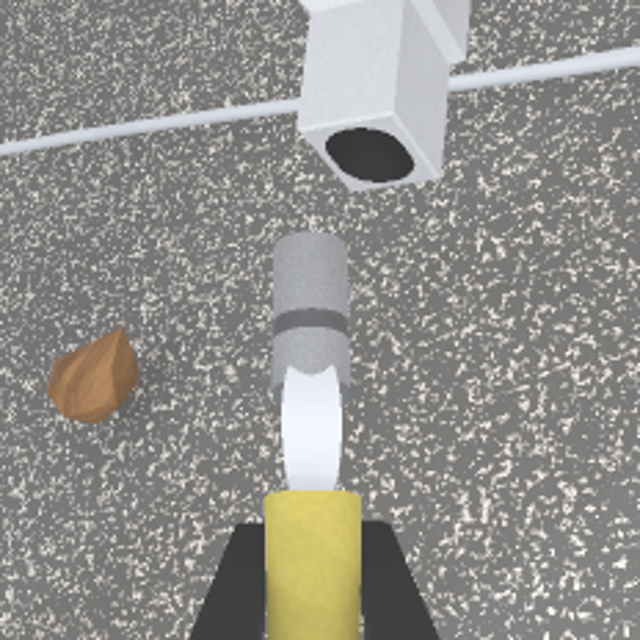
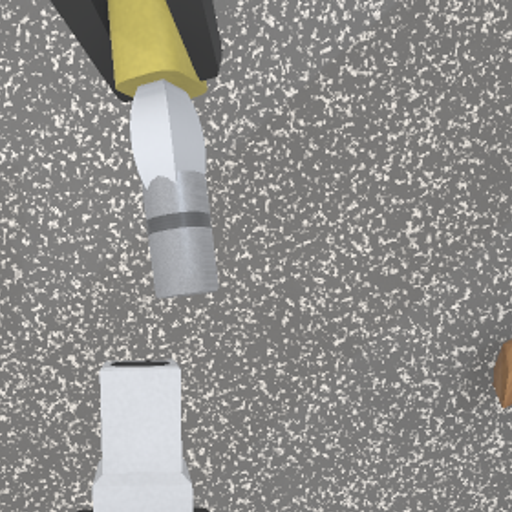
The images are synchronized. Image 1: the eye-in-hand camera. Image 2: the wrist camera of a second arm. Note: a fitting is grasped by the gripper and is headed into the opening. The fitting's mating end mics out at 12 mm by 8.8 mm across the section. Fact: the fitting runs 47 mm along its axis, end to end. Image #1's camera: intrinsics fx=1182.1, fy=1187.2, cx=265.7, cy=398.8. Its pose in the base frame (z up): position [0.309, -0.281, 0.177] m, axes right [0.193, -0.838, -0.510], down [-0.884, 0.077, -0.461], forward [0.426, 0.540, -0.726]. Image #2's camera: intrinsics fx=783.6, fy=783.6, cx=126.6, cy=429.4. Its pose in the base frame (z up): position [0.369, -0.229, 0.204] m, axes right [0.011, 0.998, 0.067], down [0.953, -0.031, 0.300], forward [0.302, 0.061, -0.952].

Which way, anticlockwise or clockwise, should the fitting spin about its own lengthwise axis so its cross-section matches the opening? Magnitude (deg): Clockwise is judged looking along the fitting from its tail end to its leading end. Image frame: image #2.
25.6 degrees anticlockwise
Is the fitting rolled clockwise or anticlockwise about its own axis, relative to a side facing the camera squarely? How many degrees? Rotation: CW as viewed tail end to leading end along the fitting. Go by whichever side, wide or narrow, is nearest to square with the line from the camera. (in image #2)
21.9 degrees clockwise
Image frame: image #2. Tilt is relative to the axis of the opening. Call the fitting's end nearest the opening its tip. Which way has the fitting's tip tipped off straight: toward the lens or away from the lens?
Toward the lens, by 1.6°.
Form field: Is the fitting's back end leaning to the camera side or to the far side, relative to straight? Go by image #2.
The back end leans 1.6° to the far side.
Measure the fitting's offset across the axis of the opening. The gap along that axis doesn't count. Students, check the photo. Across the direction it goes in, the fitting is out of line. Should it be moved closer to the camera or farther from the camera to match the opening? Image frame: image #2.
Closer
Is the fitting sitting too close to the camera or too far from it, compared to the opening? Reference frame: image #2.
Too far
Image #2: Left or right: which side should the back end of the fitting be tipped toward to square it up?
Right
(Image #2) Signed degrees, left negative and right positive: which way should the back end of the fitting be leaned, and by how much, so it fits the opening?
+6.4°
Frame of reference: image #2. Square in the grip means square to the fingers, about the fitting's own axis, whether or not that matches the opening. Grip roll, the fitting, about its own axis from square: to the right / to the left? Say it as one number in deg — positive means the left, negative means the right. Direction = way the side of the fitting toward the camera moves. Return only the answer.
0.0
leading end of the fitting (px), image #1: (310, 253)
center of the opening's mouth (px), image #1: (370, 156)
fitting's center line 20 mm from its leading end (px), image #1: (311, 412)
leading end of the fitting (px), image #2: (187, 294)
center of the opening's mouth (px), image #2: (140, 363)
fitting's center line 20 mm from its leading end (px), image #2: (172, 165)
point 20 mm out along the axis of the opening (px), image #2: (137, 234)
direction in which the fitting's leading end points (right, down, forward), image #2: [0.13, 0.98, 0.13]
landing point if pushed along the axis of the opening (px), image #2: (188, 361)
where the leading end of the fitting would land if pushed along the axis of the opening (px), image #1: (319, 175)
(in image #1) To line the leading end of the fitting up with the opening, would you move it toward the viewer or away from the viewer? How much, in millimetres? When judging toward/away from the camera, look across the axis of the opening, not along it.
5.6 mm toward
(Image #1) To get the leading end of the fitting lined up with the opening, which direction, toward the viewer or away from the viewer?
toward
